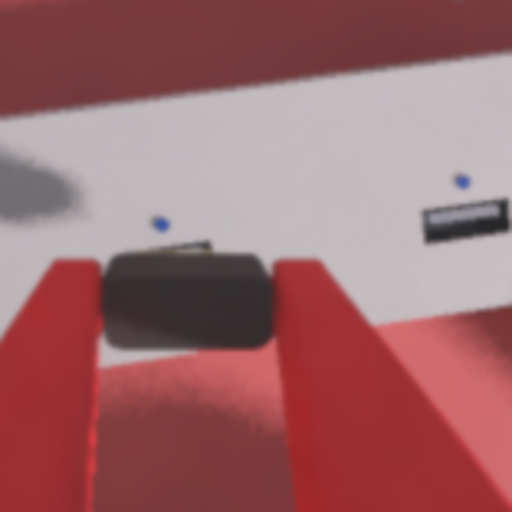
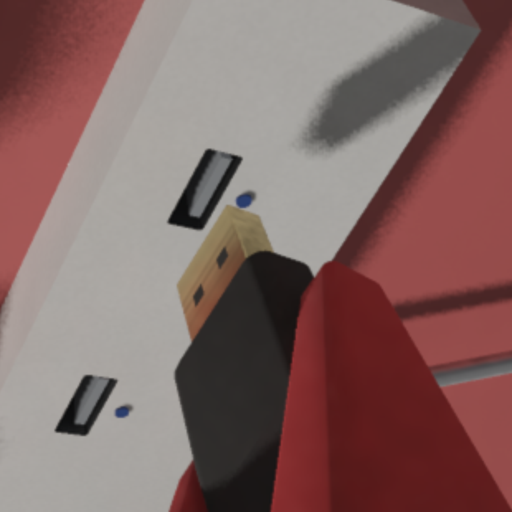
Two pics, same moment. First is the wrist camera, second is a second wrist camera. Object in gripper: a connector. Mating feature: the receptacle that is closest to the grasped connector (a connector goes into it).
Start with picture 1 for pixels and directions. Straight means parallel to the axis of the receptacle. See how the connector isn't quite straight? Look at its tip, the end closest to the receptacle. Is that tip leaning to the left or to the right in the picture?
Right
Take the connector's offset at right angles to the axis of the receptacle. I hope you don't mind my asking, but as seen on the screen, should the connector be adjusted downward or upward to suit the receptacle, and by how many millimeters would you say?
Downward, 0.7 mm
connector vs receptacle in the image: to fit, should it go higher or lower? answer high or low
low
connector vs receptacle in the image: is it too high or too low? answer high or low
high
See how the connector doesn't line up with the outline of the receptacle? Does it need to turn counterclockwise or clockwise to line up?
counterclockwise
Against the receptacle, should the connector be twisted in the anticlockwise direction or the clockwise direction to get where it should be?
anticlockwise
